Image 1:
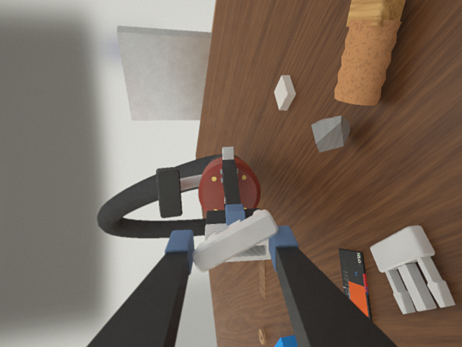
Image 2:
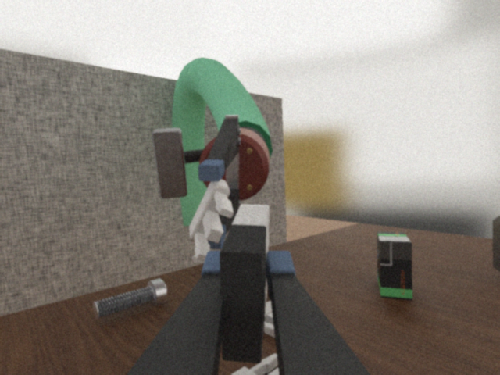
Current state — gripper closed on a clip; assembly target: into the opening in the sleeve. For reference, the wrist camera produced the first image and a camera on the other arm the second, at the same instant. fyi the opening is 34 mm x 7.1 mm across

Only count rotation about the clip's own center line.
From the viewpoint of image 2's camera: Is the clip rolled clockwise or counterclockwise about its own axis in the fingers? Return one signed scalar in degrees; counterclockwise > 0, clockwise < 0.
-26.0
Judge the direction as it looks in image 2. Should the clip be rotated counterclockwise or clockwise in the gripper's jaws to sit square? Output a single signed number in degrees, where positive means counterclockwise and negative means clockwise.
+26.0
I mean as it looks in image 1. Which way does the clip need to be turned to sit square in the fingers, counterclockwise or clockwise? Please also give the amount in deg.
clockwise, 26.0 degrees
